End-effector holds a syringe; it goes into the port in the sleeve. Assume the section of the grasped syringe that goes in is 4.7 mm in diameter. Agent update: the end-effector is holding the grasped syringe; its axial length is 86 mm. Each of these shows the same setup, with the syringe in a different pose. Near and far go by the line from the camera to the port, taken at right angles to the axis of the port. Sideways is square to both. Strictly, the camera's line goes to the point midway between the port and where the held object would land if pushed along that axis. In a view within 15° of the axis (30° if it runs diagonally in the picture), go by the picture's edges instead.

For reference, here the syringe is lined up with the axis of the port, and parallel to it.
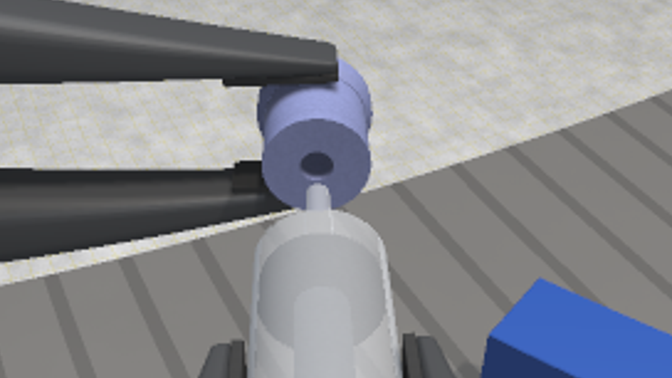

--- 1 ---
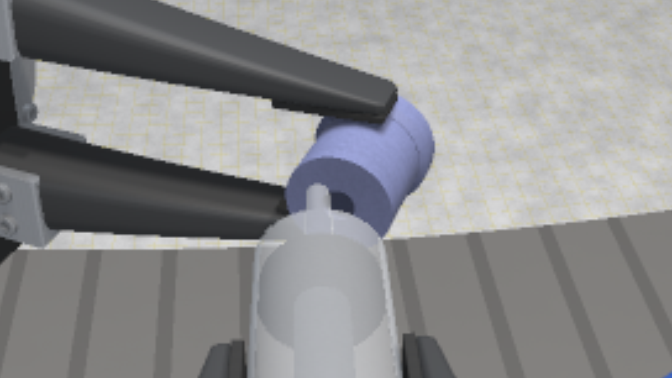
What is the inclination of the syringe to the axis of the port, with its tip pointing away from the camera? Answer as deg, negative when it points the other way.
10
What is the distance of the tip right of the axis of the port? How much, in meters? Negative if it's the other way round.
-0.004
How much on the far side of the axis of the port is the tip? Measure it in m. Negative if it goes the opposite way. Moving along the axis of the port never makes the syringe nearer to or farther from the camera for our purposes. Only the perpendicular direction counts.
-0.002
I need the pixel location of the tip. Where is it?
[317, 193]

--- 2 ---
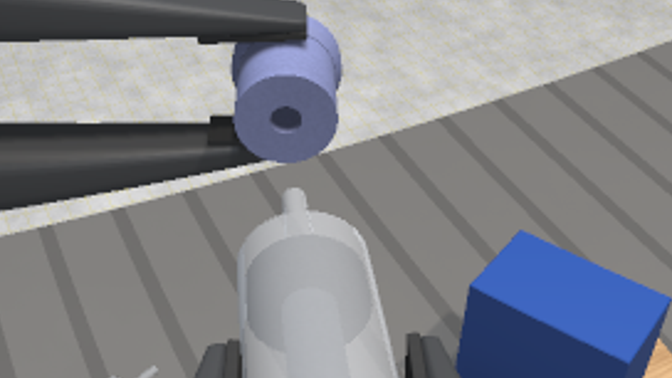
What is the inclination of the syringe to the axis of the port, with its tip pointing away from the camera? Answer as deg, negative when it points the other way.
4
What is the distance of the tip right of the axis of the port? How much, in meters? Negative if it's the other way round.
0.001
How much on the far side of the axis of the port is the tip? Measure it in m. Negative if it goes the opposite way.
0.003
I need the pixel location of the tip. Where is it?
[293, 197]

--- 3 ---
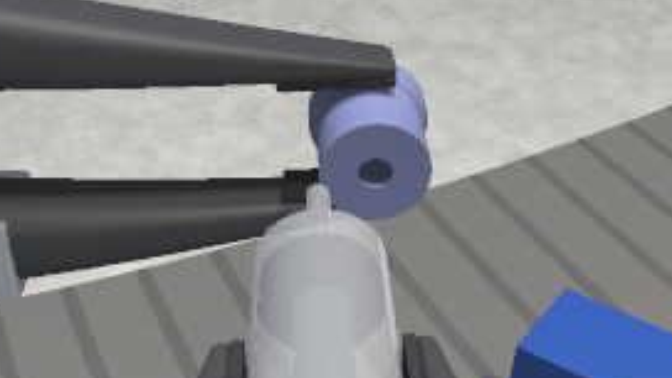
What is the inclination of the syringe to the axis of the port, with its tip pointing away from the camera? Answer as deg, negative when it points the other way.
-1
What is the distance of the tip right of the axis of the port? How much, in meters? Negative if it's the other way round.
-0.010
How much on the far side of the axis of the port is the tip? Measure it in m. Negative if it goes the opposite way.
0.001
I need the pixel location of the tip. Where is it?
[317, 193]

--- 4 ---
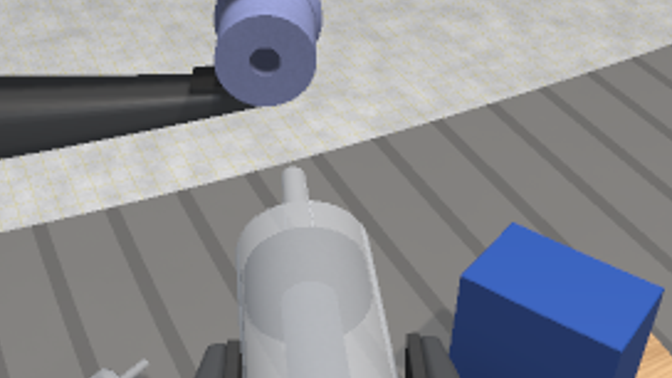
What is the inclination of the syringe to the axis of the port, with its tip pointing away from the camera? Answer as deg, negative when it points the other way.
-3
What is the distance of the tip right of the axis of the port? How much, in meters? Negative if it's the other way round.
0.005
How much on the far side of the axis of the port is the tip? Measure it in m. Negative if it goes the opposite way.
0.007
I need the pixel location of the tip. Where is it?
[293, 175]

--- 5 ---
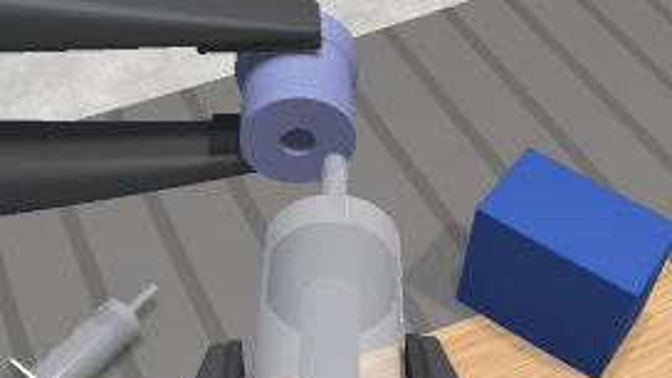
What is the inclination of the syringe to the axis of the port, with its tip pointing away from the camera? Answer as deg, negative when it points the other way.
4
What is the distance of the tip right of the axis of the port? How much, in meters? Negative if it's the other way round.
0.006
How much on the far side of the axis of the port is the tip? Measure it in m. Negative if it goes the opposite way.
0.003
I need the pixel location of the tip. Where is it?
[334, 162]

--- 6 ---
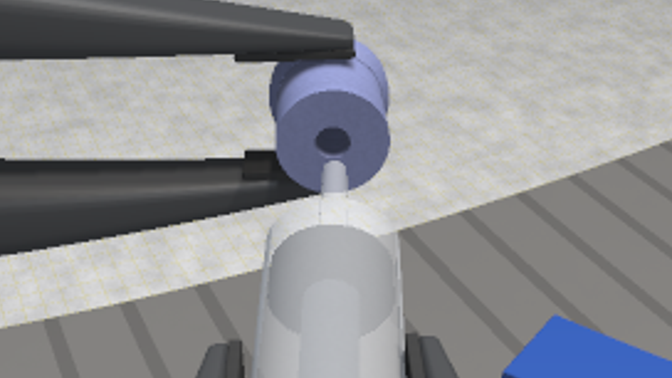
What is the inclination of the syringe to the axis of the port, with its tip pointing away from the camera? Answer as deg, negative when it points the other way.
-10
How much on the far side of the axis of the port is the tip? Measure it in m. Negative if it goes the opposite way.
0.003
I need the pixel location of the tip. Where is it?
[334, 169]

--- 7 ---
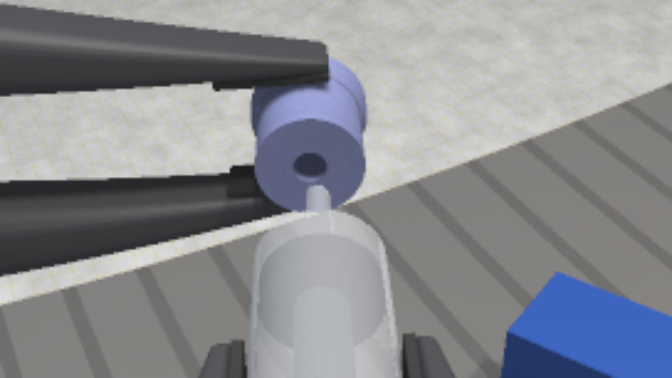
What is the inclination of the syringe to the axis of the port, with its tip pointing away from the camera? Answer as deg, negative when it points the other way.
0
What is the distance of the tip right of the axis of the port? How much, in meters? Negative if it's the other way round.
0.001
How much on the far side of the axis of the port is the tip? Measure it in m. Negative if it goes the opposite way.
0.001
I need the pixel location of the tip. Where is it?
[317, 194]
